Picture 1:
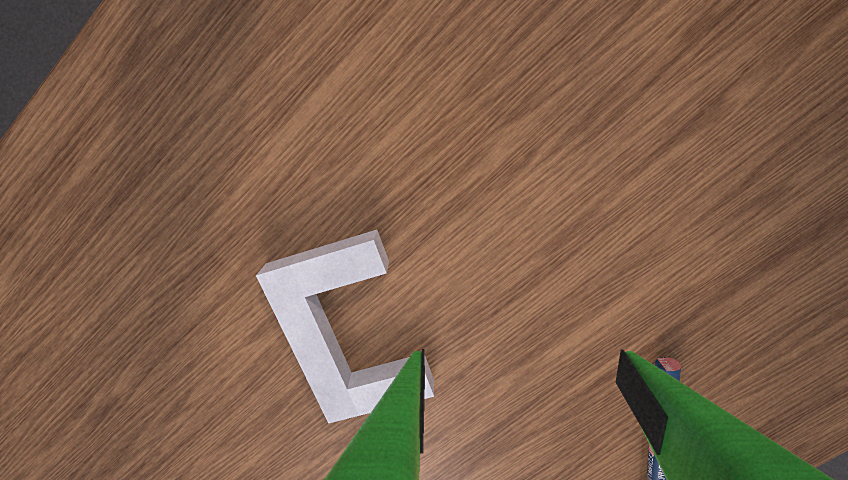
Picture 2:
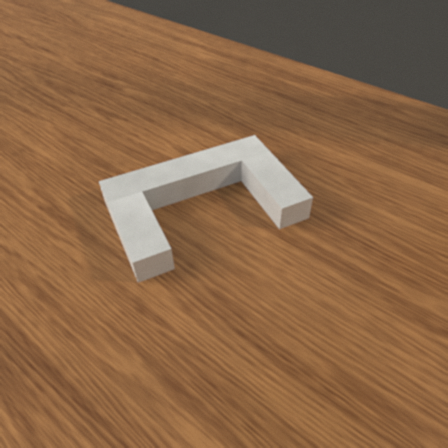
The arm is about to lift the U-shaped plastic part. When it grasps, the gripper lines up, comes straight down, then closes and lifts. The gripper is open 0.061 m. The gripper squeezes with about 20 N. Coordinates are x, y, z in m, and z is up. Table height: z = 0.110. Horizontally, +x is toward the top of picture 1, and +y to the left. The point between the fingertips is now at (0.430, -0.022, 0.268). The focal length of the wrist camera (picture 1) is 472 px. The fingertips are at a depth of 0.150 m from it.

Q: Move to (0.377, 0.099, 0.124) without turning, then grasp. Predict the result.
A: It's held firmly, and lifts cleanly.

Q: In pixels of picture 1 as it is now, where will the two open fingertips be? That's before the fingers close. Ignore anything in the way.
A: (241, 299) and (335, 299)

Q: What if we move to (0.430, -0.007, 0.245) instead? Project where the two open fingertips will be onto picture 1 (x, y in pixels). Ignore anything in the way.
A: (384, 326) and (552, 326)

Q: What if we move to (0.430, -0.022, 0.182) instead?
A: (427, 259) and (552, 259)
